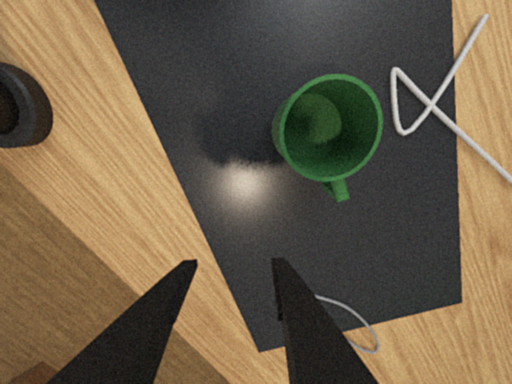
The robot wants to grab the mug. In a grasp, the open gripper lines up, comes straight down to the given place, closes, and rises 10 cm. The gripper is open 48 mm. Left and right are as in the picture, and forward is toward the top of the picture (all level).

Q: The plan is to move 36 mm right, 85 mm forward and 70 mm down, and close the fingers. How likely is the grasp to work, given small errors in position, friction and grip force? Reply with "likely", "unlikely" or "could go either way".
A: likely

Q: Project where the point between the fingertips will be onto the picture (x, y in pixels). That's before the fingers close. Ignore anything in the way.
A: (280, 125)

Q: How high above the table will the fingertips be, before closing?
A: 68 mm

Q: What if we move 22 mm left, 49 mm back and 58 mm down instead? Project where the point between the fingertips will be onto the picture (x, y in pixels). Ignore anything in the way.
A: (219, 266)

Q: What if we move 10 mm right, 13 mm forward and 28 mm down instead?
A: (249, 224)
